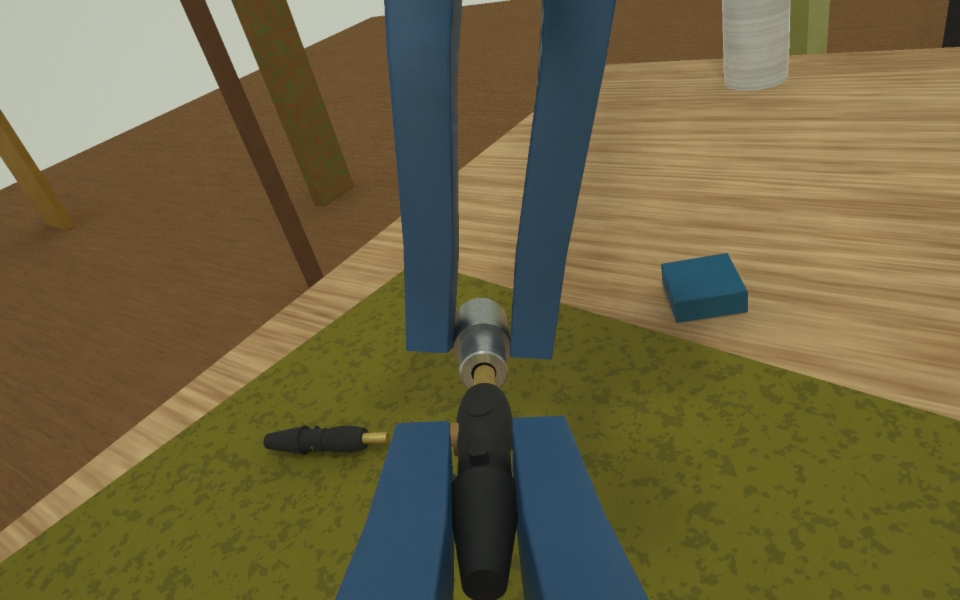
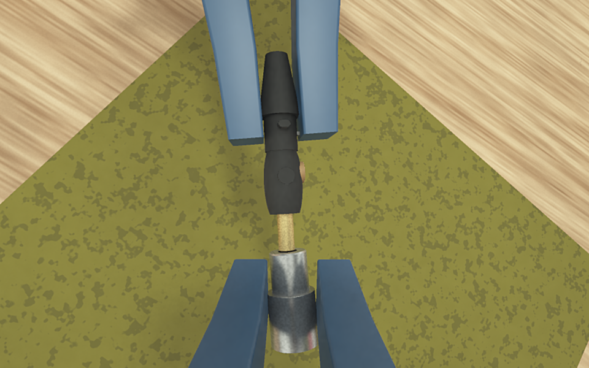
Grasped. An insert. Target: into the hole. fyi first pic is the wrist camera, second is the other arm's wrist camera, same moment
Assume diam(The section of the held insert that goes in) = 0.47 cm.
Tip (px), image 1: (484, 373)
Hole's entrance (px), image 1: (483, 373)
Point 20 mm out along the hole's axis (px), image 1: (486, 424)
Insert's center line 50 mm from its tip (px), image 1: (484, 546)
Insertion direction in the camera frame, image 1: [-0.02, -0.39, 0.92]
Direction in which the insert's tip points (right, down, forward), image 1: [0.01, -0.43, 0.90]
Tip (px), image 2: (286, 250)
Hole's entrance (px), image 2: (287, 250)
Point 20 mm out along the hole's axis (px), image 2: (281, 182)
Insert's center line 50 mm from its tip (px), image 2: (277, 79)
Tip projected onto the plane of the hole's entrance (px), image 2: (286, 250)
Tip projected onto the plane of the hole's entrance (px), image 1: (484, 373)
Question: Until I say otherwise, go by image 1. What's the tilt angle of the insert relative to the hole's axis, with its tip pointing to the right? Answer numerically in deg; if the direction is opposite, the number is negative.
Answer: 2
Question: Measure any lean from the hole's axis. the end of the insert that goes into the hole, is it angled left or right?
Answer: right
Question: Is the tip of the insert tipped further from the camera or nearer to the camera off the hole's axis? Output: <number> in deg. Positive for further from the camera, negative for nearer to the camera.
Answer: -2
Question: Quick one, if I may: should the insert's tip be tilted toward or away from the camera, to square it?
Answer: Away
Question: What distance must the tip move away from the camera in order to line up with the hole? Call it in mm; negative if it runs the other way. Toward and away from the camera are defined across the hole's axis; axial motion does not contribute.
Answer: 0
